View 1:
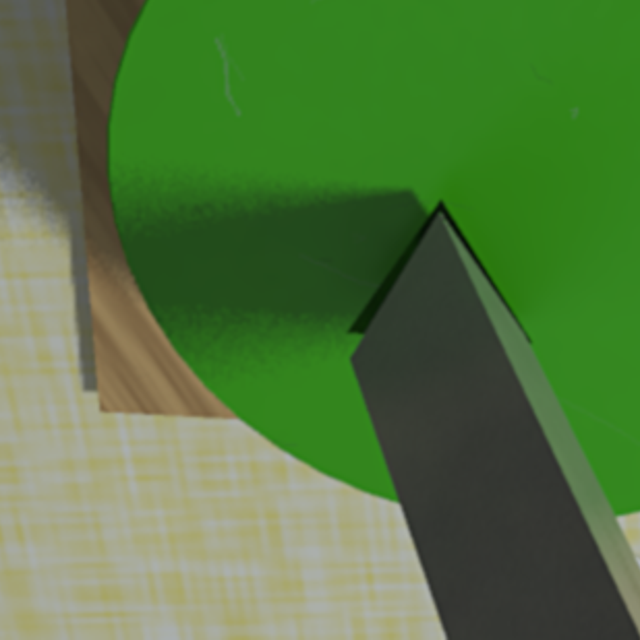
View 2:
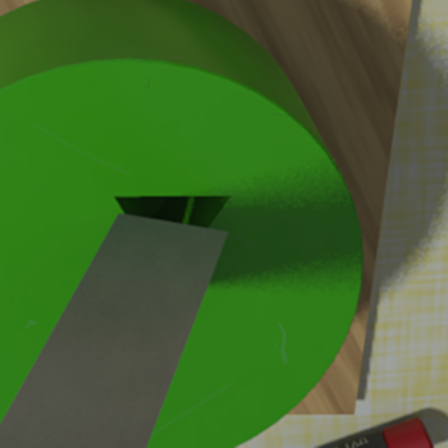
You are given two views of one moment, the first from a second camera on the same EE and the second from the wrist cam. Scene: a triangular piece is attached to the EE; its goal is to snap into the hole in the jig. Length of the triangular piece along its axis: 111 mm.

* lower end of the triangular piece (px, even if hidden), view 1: (436, 297)
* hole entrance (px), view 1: (440, 292)
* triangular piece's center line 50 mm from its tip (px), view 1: (550, 558)
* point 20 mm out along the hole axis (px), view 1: (419, 386)
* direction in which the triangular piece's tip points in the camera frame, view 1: [-0.34, -0.42, 0.84]
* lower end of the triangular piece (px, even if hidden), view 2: (172, 247)
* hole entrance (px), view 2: (170, 225)
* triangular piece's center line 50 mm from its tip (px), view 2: (102, 401)
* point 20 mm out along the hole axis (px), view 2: (183, 279)
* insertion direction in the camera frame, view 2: [-0.01, -0.40, 0.92]
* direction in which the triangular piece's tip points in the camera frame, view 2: [0.33, -0.39, 0.86]
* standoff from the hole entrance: 4.6 mm
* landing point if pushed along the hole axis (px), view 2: (169, 235)
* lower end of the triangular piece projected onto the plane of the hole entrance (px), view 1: (441, 277)

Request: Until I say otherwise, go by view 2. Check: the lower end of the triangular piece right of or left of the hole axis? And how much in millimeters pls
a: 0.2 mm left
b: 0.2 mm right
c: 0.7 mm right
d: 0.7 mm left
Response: d

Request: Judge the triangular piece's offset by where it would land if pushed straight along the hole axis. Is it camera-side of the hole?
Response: No.

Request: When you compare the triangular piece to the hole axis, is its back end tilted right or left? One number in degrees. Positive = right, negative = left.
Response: -19

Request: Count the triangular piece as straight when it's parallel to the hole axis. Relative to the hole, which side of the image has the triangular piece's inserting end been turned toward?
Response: Right
